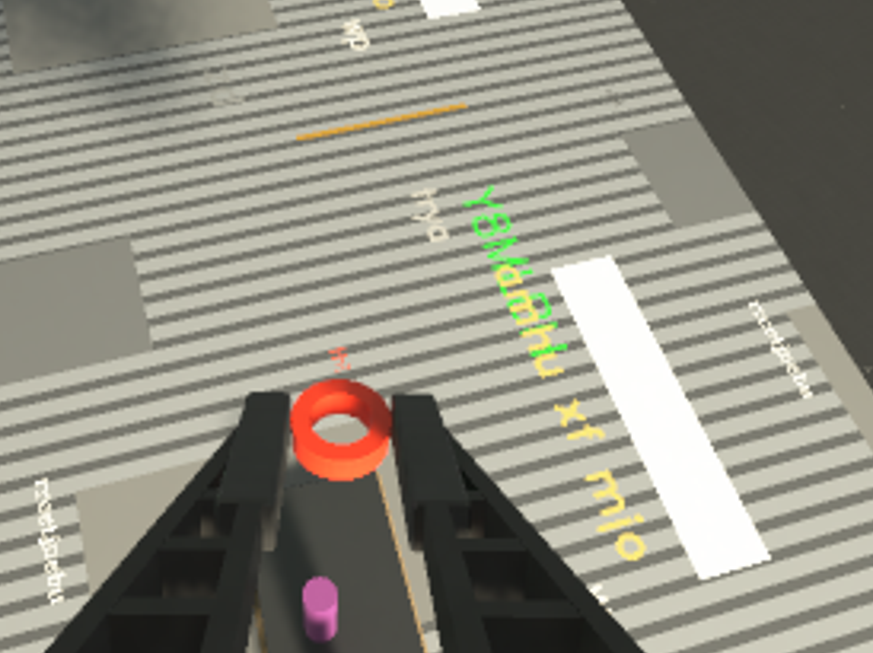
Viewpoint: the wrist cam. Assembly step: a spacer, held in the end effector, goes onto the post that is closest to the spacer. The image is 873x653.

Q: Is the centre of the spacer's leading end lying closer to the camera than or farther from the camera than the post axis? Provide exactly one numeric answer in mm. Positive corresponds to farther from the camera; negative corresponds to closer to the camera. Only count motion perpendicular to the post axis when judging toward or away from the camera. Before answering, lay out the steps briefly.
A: Leading end at (339, 438), post at (319, 594)
Gap along the axis ≈ 75.1 mm
Pushed straight on, it lands at (336, 582)
Its miss has a component of 12.1 px farther from the camera
Scale that way ≈ 4.06 px/mm
Offset = 12.1 / 4.06 = 3.0 mm
Final answer: 3.0
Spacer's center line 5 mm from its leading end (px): (341, 421)
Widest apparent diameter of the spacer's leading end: 97 px
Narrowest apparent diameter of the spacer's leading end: 80 px
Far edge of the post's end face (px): (320, 577)
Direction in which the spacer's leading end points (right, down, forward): [-0.03, 0.65, 0.76]
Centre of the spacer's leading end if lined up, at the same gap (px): (316, 454)
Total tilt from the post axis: 7°
